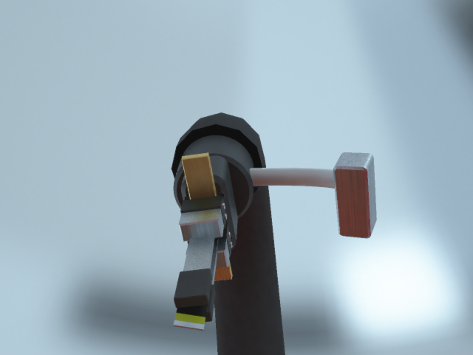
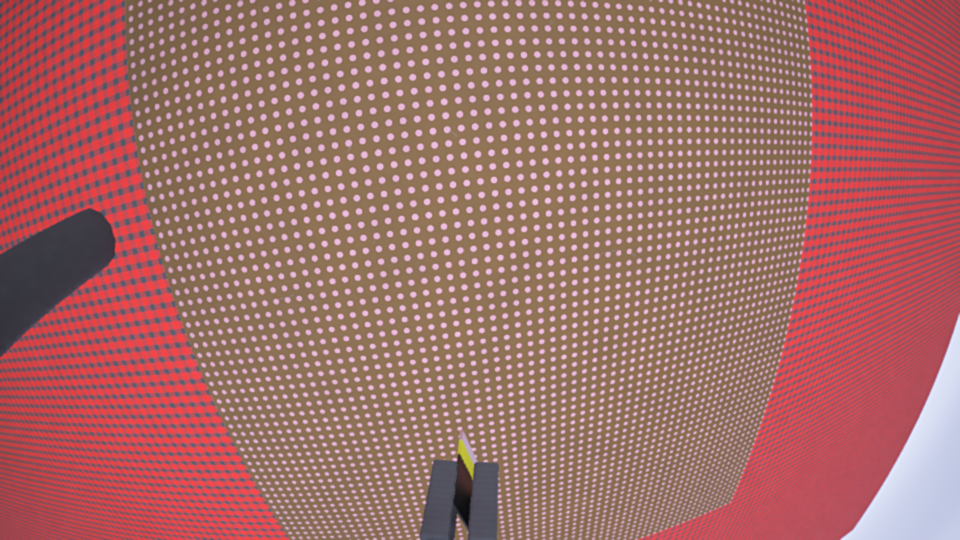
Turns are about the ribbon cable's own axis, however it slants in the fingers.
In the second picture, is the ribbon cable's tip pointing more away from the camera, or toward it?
Away

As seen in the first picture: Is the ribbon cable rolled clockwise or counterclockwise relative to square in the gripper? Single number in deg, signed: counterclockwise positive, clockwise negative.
-18
